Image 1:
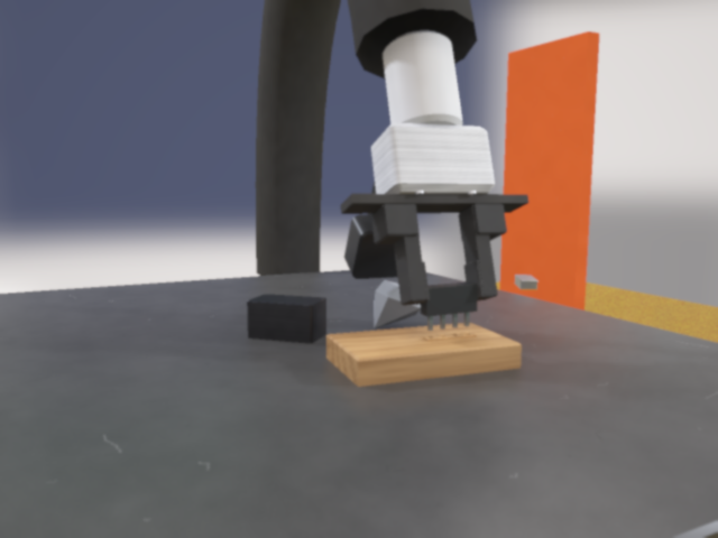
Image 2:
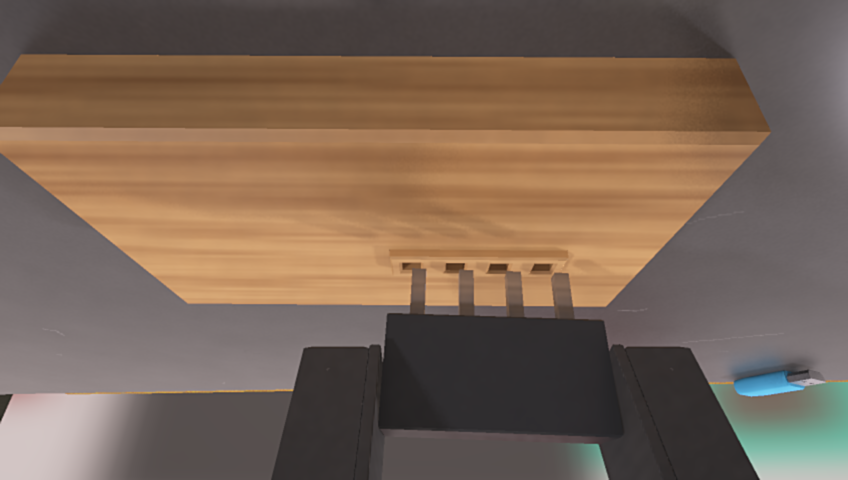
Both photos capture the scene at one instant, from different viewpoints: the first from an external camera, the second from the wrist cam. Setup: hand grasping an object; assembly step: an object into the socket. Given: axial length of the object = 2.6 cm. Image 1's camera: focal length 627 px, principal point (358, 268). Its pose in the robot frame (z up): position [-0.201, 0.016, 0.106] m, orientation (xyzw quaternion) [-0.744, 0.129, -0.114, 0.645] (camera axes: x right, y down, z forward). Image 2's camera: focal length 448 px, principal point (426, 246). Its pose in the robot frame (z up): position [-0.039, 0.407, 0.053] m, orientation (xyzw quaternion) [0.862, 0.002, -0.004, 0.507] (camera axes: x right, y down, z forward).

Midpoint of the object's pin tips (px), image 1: (448, 328)
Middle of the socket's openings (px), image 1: (449, 335)
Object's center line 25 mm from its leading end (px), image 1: (448, 286)
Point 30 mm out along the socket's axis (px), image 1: (450, 284)
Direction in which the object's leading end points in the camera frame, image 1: [0.02, 0.99, 0.14]
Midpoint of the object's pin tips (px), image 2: (489, 273)
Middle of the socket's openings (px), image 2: (476, 268)
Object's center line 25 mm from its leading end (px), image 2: (495, 429)
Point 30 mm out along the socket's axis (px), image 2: (486, 447)
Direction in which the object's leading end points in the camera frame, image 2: [0.03, -0.87, 0.49]
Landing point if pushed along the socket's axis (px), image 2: (488, 257)
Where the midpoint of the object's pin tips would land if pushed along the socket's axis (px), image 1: (448, 333)
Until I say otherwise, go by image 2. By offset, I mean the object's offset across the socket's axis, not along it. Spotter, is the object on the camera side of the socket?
Yes
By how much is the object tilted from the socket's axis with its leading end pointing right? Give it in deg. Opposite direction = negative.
1
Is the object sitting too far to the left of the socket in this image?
No
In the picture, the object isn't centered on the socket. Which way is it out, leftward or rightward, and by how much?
Rightward, 2.1 mm
